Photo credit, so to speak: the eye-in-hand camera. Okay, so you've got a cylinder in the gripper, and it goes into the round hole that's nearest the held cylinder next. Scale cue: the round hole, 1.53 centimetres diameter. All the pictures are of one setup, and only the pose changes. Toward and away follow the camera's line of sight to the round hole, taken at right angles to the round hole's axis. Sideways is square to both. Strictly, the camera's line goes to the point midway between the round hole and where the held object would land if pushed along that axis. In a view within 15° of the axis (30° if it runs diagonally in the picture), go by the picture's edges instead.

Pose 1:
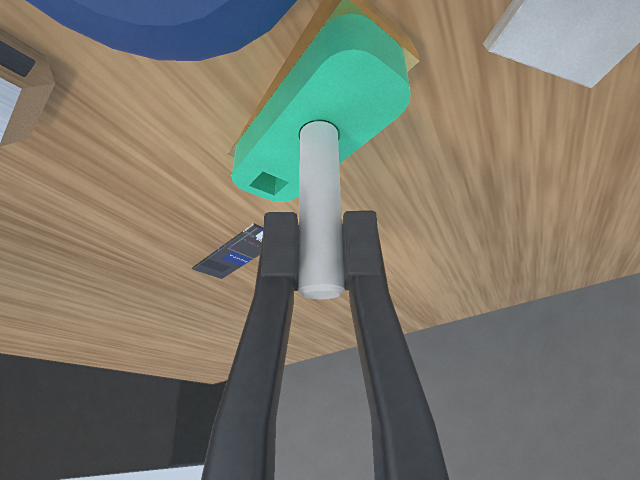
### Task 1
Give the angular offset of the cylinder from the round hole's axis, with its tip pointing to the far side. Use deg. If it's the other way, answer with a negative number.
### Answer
-3
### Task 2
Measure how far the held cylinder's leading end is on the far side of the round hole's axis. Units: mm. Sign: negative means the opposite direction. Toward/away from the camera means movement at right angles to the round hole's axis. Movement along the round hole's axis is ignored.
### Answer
-2
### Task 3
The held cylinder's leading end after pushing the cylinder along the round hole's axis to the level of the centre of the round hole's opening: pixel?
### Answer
(318,130)
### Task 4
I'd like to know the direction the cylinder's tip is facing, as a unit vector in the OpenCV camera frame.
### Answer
[-0.01, -0.92, 0.39]

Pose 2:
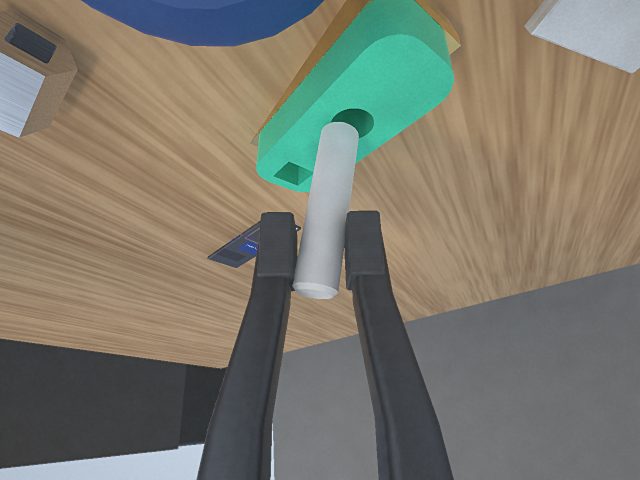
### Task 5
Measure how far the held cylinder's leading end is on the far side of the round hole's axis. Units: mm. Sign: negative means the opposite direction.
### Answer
2
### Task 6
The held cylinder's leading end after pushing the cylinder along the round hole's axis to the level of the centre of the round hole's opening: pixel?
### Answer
(340,130)
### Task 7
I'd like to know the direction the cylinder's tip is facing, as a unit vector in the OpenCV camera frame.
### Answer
[0.15, -0.91, 0.38]

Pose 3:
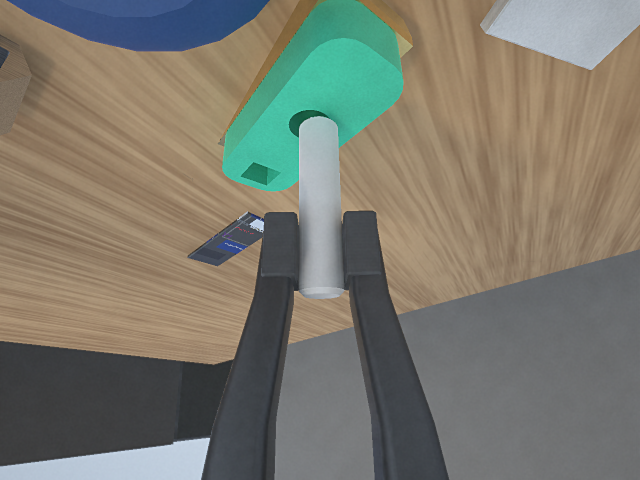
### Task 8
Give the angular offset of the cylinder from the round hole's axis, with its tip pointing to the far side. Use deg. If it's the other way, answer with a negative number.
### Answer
-3
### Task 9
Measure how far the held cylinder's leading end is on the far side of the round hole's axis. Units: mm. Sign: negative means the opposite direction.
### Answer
-1
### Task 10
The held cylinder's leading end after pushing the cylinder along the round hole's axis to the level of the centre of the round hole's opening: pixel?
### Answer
(318,123)
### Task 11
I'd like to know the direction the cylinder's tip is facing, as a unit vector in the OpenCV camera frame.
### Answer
[-0.02, -0.95, 0.32]

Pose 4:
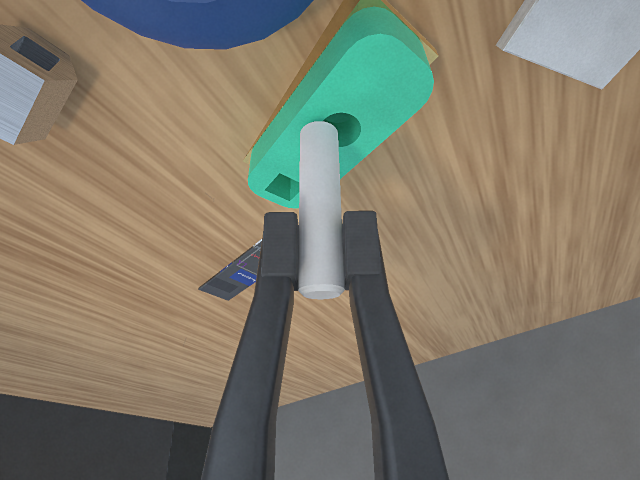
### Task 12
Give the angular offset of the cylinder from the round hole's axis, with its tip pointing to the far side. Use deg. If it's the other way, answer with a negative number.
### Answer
-10
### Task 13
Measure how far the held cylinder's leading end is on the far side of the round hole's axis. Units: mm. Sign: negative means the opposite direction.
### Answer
-1
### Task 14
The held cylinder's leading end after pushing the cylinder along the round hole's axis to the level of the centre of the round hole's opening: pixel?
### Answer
(318,129)
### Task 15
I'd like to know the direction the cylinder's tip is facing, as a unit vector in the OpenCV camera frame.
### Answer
[-0.01, -0.92, 0.39]

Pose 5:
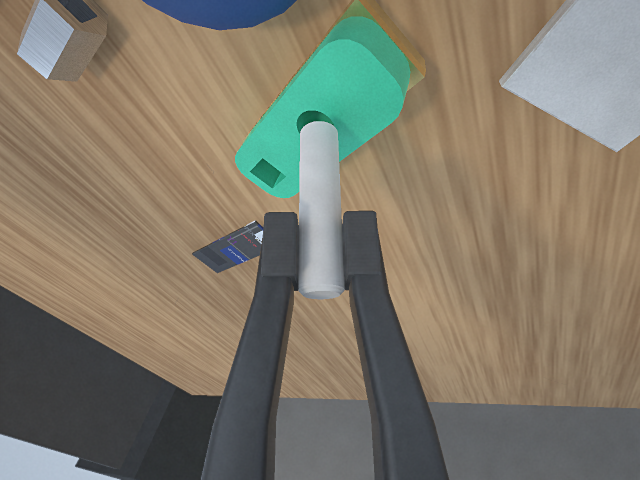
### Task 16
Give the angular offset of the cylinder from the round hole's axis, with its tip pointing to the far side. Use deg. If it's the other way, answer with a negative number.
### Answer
-5
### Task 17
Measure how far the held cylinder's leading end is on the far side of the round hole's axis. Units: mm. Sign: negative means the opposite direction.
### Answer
-4
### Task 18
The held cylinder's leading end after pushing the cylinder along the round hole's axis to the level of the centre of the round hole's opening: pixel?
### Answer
(323,122)
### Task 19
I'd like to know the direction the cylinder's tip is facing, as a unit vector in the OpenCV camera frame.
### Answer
[-0.01, -0.92, 0.39]

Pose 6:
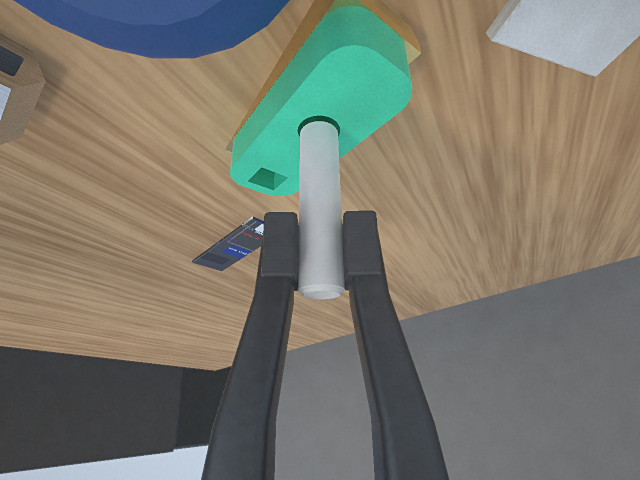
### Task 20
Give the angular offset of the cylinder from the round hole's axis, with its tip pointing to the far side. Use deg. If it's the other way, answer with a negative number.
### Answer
0
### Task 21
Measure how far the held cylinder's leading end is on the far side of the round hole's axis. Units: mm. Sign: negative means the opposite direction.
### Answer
0
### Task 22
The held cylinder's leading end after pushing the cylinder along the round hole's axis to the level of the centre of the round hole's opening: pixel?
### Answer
(318,131)
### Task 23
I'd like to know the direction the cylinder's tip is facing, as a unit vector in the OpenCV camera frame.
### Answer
[-0.01, -0.92, 0.39]
